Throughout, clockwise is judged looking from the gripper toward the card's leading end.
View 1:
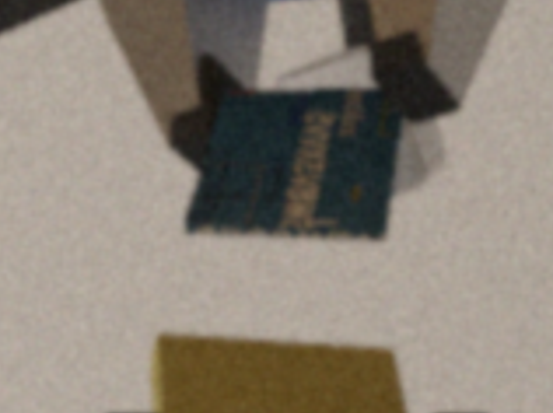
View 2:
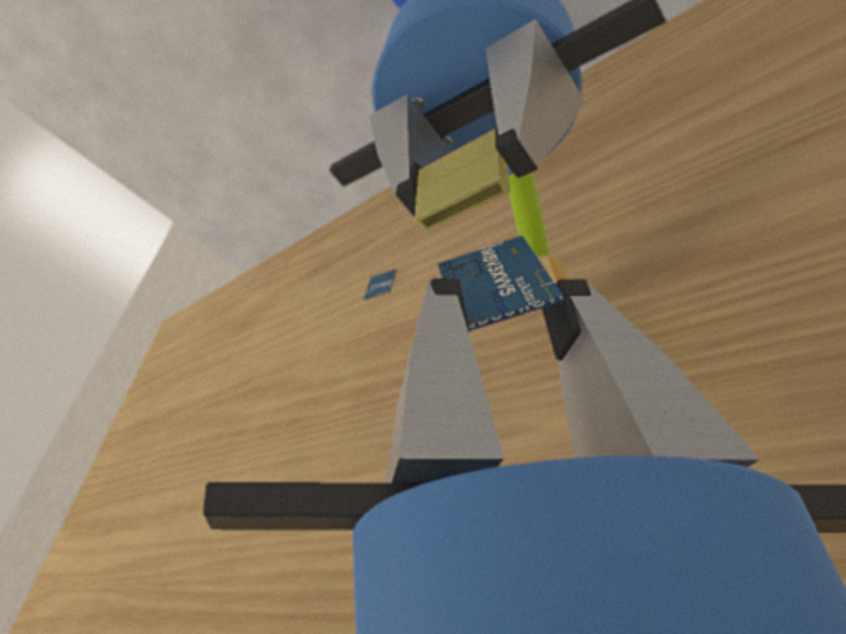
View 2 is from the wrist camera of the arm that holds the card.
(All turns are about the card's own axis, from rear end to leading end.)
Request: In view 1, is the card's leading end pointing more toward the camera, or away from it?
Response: toward

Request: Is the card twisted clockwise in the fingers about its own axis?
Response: no
